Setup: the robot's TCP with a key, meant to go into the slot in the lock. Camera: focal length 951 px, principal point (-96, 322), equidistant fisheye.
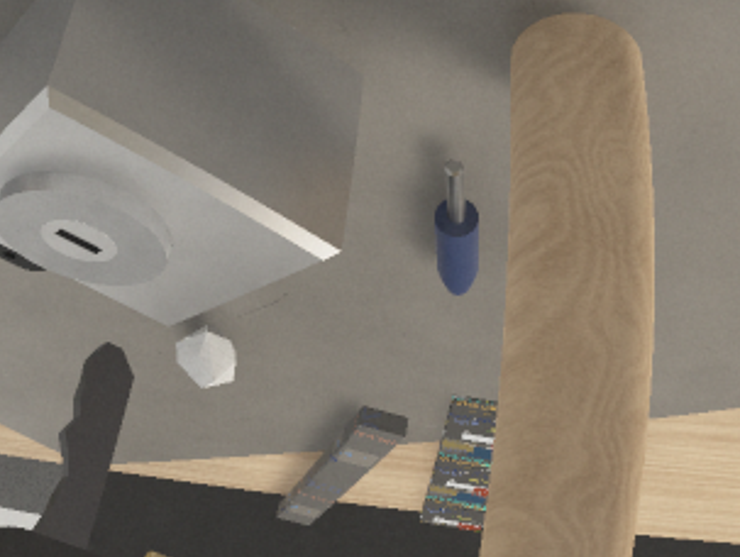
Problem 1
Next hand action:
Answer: Move the key 9.2 mm to the left and 30.5 mm away from the viewer. Then slide it straight in.
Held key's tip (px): (111, 346)
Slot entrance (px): (78, 241)
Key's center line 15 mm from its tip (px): (81, 453)
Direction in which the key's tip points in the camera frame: [0.32, -0.90, 0.30]
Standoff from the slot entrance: 28.7 mm
